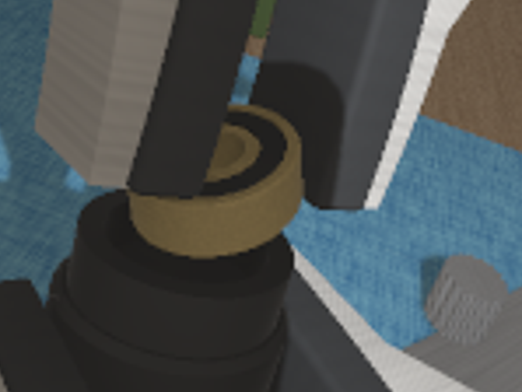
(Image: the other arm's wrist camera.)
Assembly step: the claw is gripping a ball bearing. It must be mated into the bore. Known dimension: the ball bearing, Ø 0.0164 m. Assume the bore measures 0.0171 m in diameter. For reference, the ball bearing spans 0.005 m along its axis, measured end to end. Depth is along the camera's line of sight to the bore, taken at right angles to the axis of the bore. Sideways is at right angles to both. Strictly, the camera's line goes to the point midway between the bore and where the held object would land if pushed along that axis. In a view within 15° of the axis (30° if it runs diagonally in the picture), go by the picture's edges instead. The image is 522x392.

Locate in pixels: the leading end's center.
(216, 198)
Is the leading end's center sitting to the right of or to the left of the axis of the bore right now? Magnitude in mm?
1.9 mm right
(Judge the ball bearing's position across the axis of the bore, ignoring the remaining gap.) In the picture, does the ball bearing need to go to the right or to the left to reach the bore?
It needs to go to the left.
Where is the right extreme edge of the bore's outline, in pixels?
(270, 255)
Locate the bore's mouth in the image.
(187, 236)
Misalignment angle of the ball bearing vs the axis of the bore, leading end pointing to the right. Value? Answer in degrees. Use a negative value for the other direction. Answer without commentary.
+15.5
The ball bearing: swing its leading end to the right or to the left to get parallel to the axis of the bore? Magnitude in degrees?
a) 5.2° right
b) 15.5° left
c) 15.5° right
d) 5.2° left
b
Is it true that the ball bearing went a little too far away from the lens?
No
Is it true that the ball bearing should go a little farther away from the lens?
Yes
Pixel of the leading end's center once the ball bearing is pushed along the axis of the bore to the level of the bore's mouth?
(203, 251)
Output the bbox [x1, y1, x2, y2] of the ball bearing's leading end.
[131, 148, 302, 256]
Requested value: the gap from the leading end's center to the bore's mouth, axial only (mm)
5.4
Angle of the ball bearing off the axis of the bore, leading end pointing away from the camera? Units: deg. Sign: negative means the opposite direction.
+13.6
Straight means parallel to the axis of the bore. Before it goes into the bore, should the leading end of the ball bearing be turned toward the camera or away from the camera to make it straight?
toward
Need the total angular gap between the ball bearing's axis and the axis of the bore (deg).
20.5
